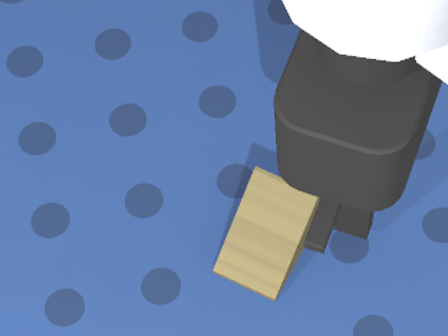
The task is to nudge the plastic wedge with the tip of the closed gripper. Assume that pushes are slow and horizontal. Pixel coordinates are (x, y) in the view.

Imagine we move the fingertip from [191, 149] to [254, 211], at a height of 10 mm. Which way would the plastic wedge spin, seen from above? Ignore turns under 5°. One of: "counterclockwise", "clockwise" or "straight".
straight
